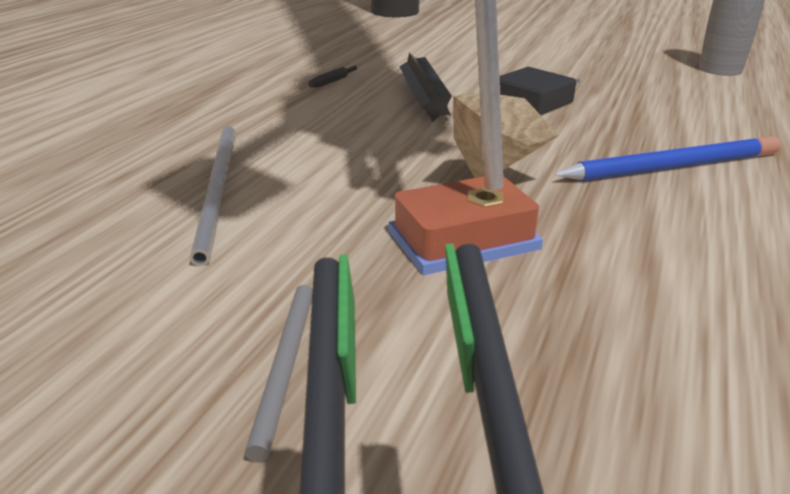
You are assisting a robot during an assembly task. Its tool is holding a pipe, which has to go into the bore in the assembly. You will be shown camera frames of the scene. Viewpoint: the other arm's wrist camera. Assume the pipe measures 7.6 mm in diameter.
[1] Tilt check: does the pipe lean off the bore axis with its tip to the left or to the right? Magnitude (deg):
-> 7° right

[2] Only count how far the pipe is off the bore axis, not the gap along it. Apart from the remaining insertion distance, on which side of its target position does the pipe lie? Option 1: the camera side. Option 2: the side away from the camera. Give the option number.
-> 1

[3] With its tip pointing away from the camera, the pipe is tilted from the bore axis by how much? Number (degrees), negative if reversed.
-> -3

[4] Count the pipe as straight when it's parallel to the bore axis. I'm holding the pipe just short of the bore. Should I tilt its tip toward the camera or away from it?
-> Away from the camera.

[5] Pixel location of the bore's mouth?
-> (485, 195)

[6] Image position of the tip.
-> (493, 186)

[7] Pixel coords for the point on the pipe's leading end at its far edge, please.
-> (494, 182)

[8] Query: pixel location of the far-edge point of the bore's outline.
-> (485, 191)

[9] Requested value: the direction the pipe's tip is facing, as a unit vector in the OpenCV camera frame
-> [0.11, 0.88, 0.45]

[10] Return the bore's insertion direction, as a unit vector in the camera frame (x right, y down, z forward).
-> [0.00, 0.85, 0.52]

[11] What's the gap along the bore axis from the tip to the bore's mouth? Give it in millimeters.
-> 6 mm

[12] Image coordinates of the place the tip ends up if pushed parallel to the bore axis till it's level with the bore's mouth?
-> (492, 199)

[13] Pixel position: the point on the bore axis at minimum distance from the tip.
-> (486, 183)

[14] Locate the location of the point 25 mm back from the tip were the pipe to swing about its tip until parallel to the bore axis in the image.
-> (499, 127)
